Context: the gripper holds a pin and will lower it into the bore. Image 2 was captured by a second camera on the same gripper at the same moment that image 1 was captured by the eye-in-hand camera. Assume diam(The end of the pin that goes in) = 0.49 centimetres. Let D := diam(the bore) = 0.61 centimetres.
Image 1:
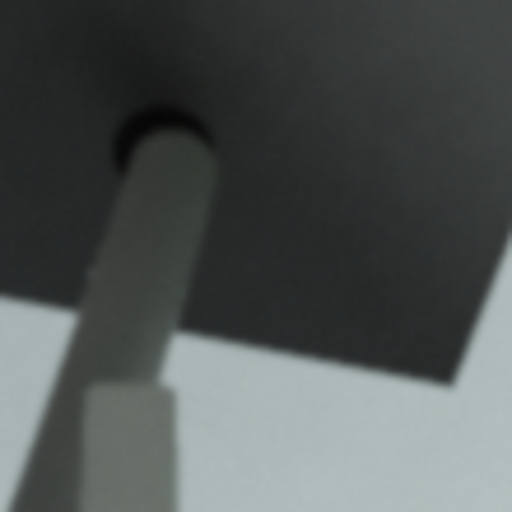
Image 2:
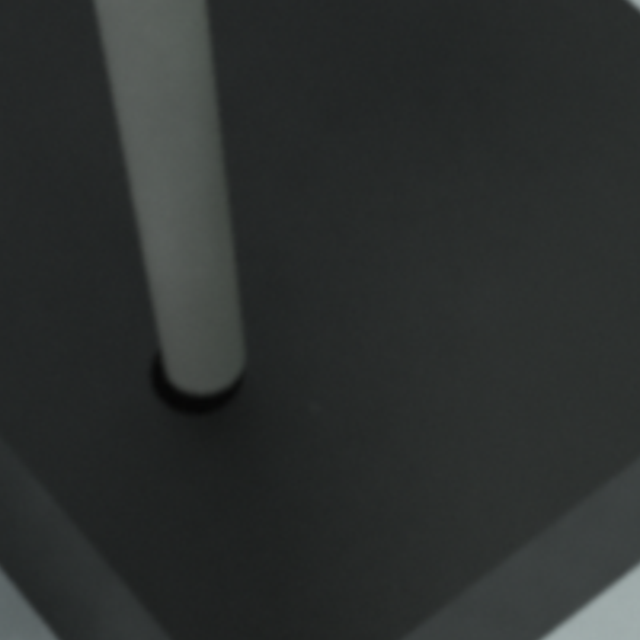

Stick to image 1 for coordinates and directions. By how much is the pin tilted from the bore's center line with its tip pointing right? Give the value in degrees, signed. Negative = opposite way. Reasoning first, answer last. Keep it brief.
Tip at [175, 167]
30 mm back along its center line: [78, 473]
If it were straight, that would be at [182, 504]
The difference has a component of 103.1 px left
At about 22.3 px/mm, that's 103.1 / 22.3 = 4.6 mm
Its rear end leans asin(4.6 / 30) = 9° that way, so its tip points right
=> +9

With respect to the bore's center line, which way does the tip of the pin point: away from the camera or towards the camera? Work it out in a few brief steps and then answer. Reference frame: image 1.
Tip at [175, 167]
30 mm back along its center line: [78, 473]
If it were straight, that would be at [182, 504]
The difference has a component of 26.9 px towards the camera
At about 17.46 px/mm, that's 26.9 / 17.46 = 1.5 mm
Its rear end leans asin(1.5 / 30) = 3° that way, so its tip points away from the camera
=> away

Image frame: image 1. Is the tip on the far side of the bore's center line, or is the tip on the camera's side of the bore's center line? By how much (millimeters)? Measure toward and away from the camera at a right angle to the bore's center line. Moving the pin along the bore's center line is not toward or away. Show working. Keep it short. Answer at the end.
Image 1: tip at [175, 167], bore at [162, 150]
Image 2: tip at [205, 363], bore at [196, 373]
Let g be the gap along the axis, d the offset away from image 1's camera, and s the offset to the right in image 1
s ≈ 0.7 mm
In image 1 it looks 1.0 mm out along the axis: 0.5 g + 0.87 d - 0.01 s = 1.0
In image 2 it looks 0.6 mm out along the axis: 0.5 g - 0.68 d - 0.54 s = 0.6
Solving: g = 2.0 mm, d = 0.0 mm
=> 0.0 mm

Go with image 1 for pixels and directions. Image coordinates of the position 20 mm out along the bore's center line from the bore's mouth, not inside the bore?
[164, 349]

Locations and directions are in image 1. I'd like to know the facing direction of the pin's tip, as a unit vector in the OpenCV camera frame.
[0.14, -0.46, 0.88]

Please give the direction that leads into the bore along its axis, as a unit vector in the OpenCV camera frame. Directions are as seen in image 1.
[-0.01, -0.51, 0.86]

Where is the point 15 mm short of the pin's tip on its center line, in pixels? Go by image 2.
[178, 186]

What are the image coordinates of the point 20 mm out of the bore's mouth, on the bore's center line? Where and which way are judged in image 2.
[193, 171]

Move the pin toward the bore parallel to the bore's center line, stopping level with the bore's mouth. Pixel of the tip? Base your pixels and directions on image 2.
[205, 379]

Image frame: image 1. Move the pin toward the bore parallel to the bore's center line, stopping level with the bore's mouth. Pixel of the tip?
[175, 150]

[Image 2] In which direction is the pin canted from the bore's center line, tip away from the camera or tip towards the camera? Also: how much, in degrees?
8° towards

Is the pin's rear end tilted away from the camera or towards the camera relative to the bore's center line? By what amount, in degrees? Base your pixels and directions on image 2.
8° away
